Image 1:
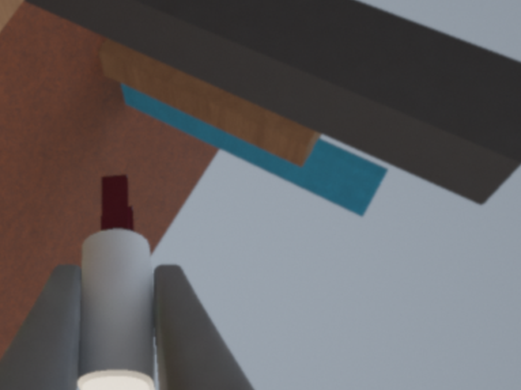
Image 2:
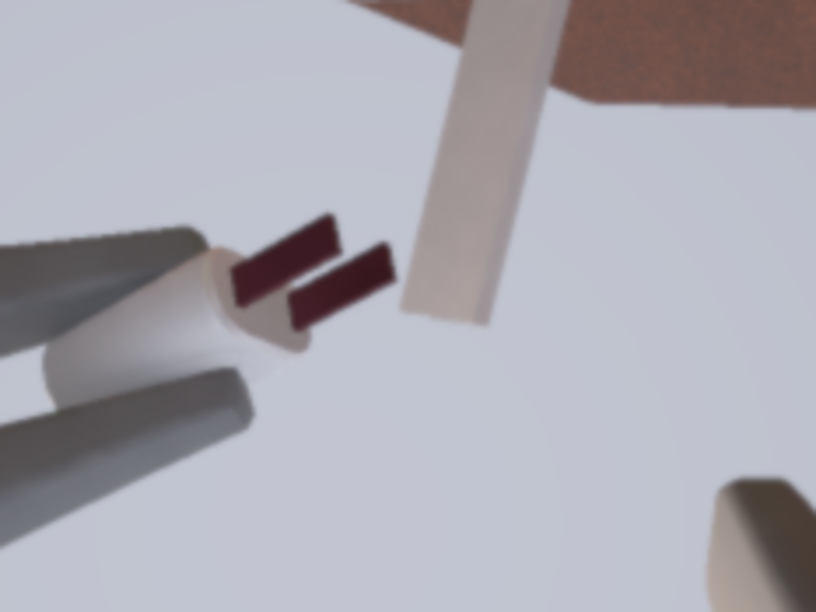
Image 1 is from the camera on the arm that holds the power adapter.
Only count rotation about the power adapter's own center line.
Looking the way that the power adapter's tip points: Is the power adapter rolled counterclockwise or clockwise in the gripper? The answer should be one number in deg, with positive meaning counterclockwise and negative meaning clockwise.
+7
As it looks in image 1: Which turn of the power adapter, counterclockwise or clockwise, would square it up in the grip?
clockwise
